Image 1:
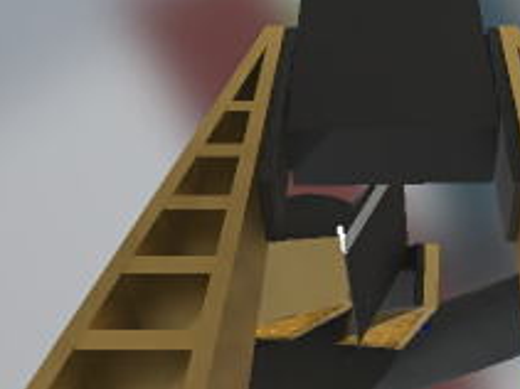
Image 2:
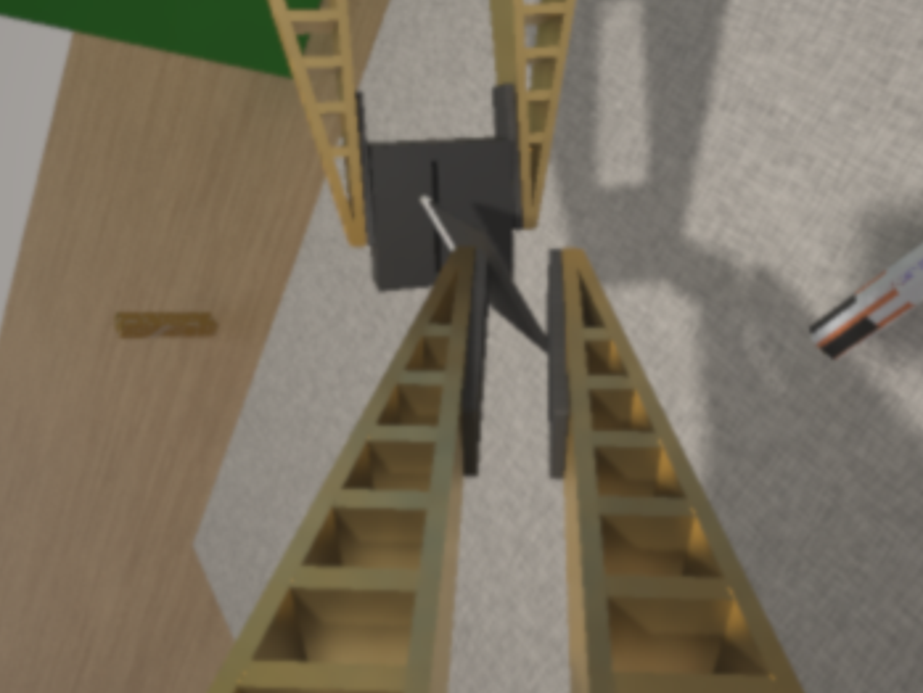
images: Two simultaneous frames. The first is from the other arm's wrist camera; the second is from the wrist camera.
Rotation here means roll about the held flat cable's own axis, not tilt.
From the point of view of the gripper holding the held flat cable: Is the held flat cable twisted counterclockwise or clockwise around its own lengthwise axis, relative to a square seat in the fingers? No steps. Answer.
counterclockwise

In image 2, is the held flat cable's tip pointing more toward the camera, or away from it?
away

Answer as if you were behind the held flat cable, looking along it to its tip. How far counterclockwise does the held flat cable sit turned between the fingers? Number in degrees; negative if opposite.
31

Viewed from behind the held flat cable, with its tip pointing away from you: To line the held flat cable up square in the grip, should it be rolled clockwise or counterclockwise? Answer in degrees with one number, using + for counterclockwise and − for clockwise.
-31

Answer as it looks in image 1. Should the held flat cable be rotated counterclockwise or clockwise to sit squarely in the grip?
counterclockwise
